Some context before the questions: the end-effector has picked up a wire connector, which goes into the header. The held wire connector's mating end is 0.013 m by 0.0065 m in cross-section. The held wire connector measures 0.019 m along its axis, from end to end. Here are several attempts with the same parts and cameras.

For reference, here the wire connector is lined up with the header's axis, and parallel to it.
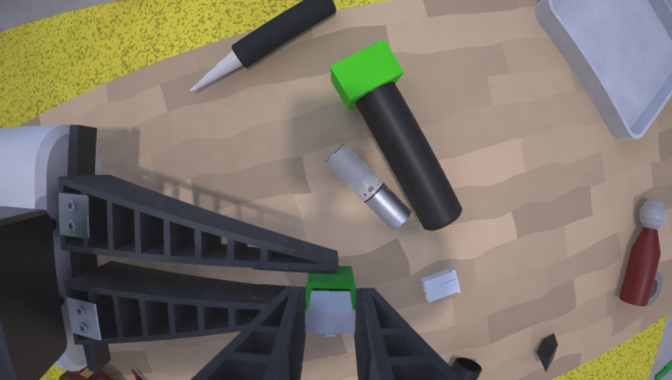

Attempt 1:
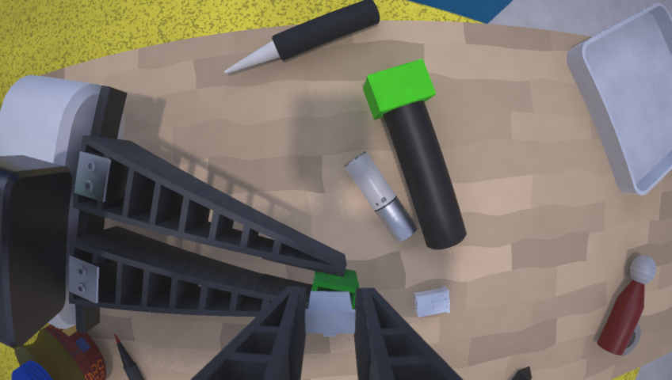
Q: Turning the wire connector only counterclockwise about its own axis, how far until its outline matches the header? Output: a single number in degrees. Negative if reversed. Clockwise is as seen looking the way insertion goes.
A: -10
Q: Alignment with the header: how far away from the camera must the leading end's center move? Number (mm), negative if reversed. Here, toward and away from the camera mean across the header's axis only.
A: +1.8
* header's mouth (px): [334, 298]

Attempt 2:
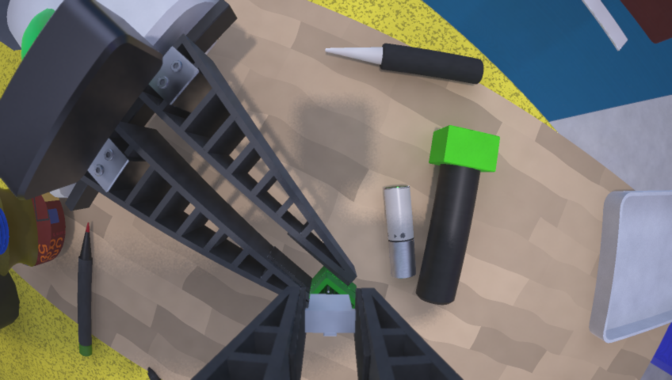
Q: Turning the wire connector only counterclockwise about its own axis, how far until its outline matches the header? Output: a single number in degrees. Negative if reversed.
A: -39
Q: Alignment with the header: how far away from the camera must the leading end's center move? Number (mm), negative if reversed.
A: +3.6
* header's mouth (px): [334, 301]

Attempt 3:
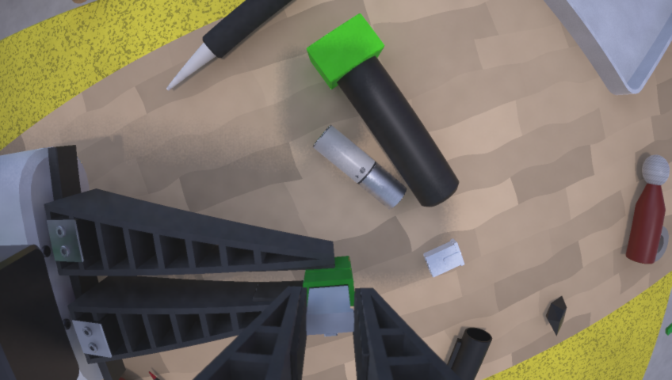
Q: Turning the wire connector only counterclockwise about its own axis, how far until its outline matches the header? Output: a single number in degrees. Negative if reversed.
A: 0
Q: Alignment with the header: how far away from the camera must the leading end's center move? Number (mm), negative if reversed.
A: -0.2
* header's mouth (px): [329, 294]
